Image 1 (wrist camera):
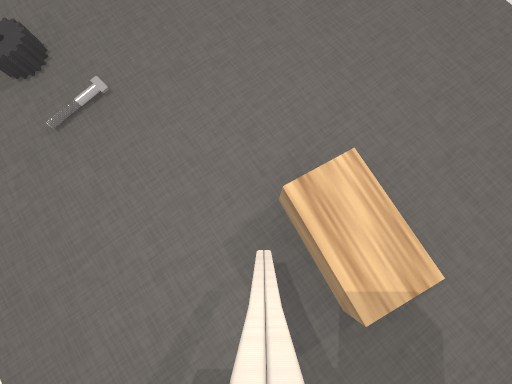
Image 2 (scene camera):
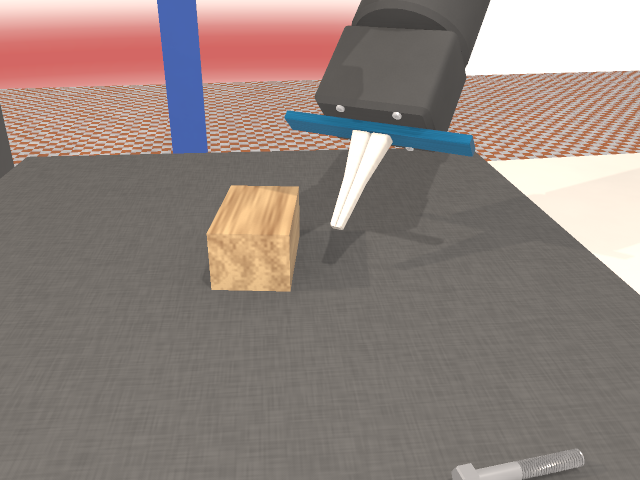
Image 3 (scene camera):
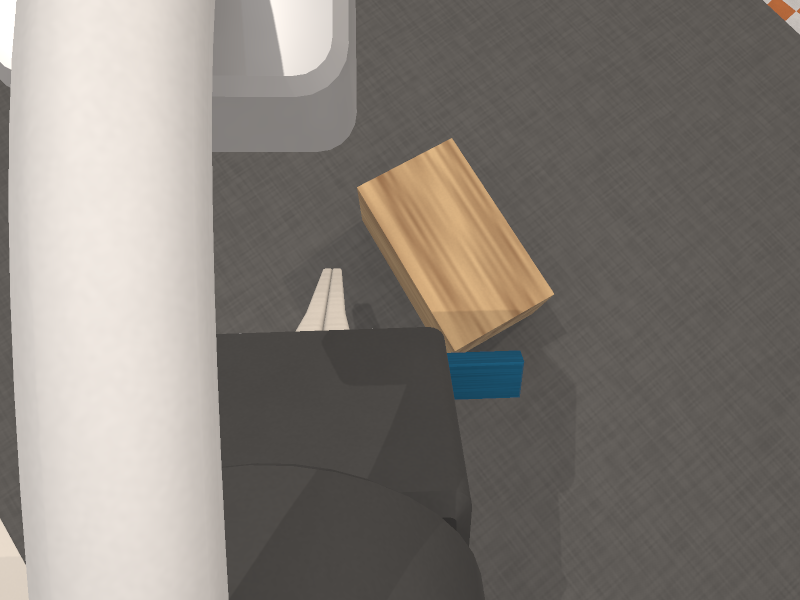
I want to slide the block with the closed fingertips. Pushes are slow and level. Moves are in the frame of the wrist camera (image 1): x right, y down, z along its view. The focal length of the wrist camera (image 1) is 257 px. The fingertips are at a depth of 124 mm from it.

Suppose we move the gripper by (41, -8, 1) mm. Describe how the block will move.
It slides along with almost no turn.

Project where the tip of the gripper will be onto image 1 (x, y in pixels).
(347, 235)

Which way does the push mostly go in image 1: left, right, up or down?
right

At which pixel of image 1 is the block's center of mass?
(348, 232)

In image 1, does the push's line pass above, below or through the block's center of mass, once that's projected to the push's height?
Through it

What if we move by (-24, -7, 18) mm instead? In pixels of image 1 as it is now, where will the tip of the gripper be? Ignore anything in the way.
(218, 231)

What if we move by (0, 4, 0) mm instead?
(263, 260)

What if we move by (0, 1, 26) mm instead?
(262, 243)

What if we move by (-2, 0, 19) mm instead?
(259, 244)
